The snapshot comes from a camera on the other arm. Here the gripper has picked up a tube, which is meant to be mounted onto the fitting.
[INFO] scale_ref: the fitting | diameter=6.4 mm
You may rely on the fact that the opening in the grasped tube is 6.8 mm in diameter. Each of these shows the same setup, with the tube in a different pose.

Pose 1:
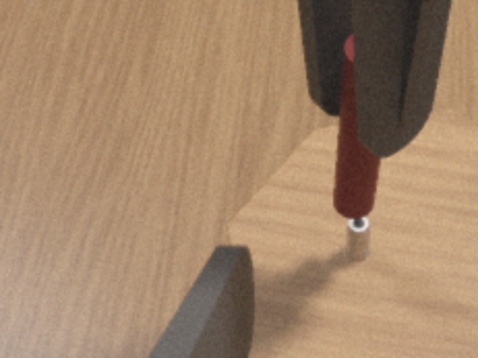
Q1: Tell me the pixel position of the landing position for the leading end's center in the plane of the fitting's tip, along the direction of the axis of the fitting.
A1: (353, 226)

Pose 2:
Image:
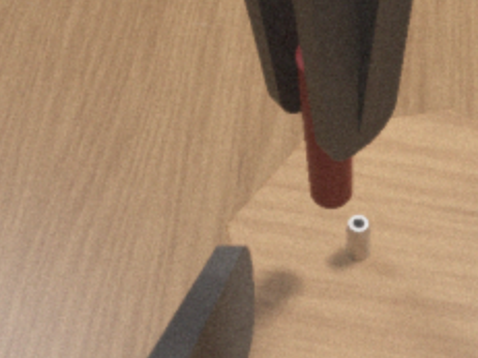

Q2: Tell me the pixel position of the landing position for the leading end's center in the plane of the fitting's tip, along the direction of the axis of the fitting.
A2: (332, 230)

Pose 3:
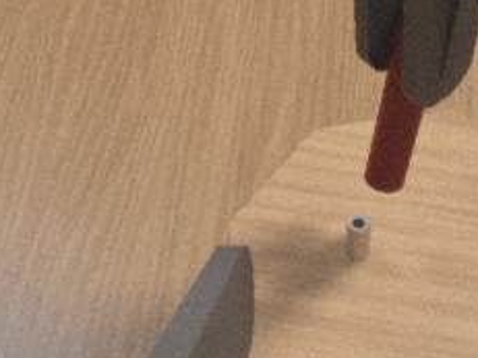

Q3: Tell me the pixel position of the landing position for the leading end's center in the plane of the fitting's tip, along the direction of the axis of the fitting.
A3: (382, 205)

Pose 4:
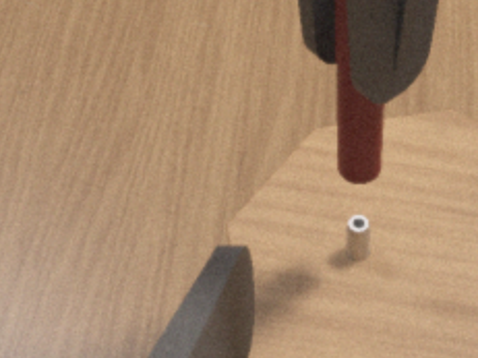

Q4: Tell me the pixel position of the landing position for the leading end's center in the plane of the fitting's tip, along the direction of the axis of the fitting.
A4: (358, 223)

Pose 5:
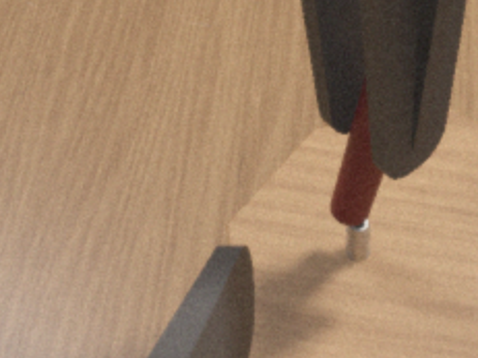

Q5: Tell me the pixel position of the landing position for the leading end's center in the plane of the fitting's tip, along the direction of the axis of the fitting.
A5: (349, 221)

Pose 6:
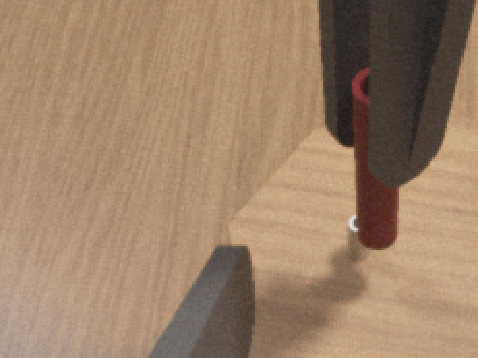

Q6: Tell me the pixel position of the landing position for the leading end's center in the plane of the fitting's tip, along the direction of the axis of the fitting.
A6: (377, 241)

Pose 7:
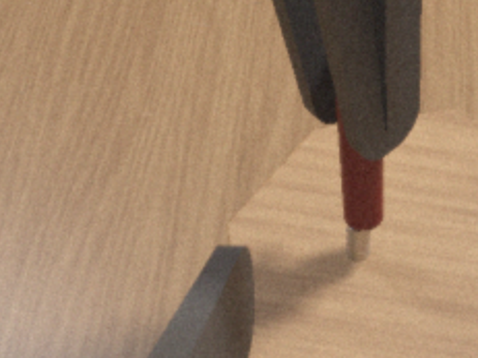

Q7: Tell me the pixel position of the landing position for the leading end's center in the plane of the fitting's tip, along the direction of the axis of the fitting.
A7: (363, 223)

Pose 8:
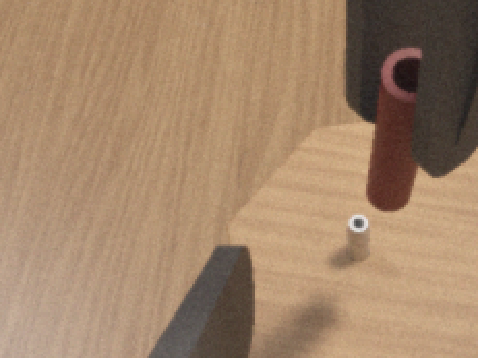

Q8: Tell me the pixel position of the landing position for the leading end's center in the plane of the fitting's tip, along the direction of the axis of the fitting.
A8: (384, 250)
